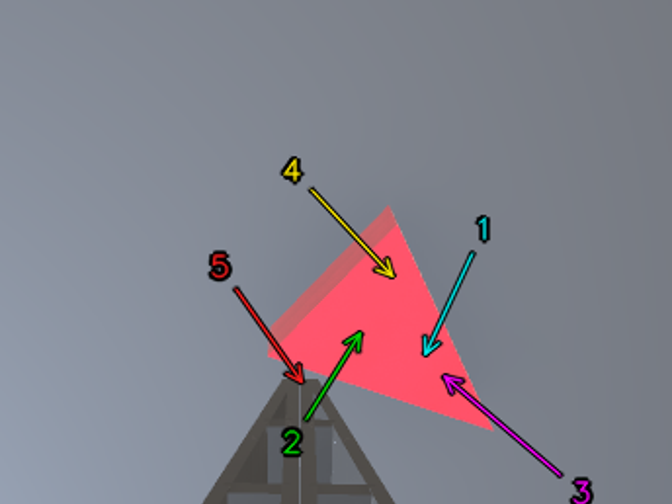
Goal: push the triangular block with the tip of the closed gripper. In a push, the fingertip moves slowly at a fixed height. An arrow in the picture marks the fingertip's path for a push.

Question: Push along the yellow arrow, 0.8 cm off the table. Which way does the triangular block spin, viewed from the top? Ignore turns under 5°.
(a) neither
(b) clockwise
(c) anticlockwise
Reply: b
